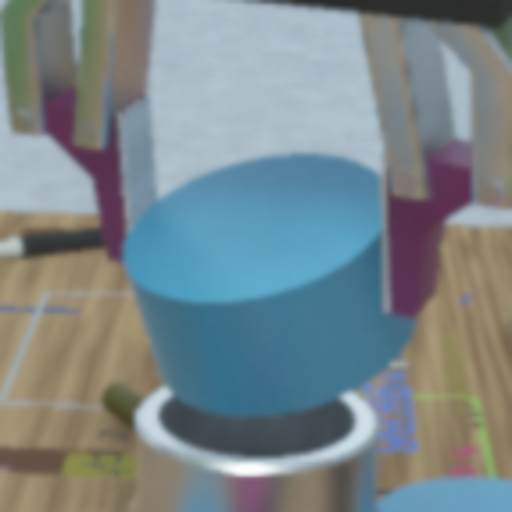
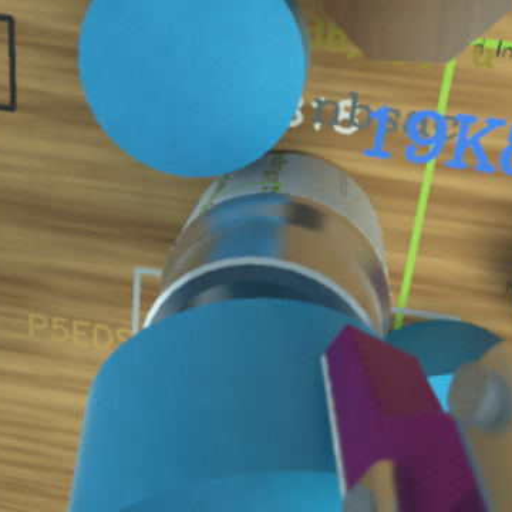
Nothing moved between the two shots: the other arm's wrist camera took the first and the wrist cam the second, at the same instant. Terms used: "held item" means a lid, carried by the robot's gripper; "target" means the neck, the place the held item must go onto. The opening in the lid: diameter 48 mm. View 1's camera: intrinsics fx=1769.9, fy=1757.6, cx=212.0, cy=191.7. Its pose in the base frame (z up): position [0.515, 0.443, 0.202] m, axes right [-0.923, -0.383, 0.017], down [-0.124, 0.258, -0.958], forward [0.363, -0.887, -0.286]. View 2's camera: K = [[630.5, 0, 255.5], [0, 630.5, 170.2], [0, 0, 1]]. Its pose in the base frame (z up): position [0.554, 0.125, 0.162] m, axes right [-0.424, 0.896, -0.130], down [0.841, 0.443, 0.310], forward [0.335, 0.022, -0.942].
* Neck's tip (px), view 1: (257, 416)
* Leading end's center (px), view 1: (286, 334)
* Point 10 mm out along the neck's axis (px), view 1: (258, 368)
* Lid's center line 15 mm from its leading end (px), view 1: (268, 270)
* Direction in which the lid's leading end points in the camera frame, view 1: [0.24, 0.85, 0.47]
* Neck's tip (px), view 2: (259, 372)
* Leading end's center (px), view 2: (249, 411)
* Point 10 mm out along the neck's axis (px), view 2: (251, 407)
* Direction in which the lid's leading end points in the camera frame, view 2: [-0.08, -0.55, 0.83]
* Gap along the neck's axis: 17.2 mm
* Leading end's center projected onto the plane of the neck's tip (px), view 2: (262, 349)
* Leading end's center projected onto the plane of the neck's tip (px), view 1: (283, 417)
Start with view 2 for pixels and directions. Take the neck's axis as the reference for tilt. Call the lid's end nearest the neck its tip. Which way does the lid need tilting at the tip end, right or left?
Right
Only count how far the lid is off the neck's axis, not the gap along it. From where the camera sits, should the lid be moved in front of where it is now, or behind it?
behind
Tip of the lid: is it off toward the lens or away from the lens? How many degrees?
Toward the lens, 13°
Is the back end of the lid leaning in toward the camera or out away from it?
away
